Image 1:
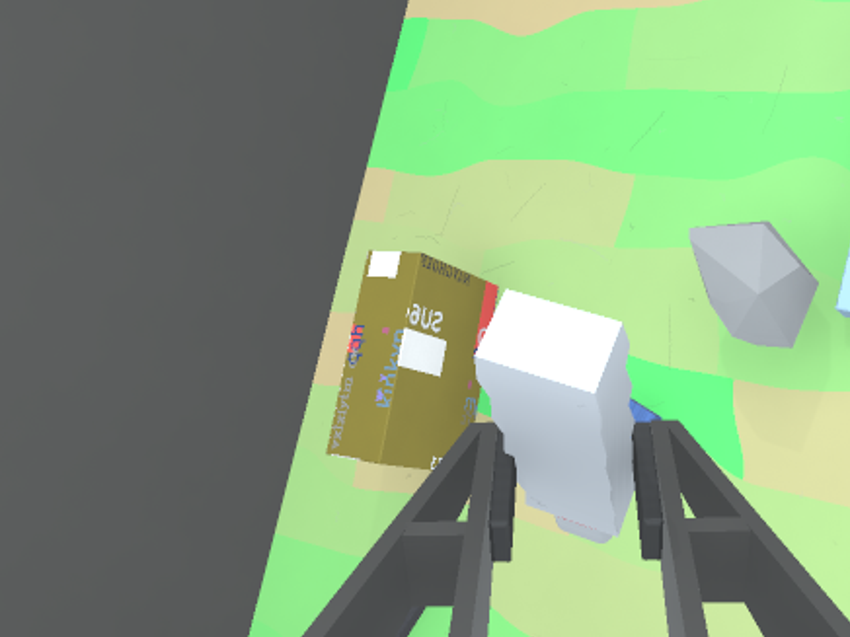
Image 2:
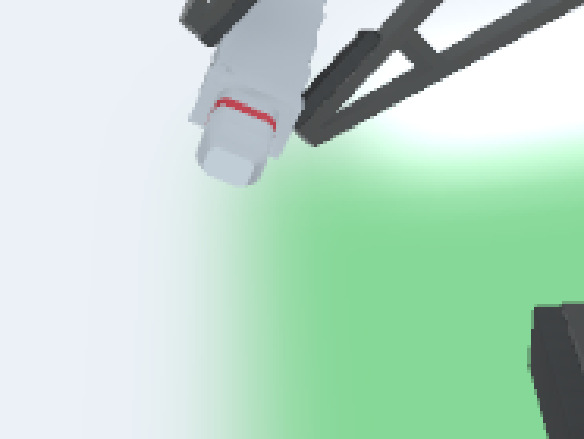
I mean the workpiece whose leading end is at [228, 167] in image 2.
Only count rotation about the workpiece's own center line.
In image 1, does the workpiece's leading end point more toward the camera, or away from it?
away
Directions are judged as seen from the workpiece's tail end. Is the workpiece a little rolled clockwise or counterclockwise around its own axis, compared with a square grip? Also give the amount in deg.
clockwise, 21°
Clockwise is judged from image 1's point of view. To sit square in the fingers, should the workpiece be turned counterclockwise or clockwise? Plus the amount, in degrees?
counterclockwise, 21°
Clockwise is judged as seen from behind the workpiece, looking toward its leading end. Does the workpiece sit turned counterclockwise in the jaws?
no
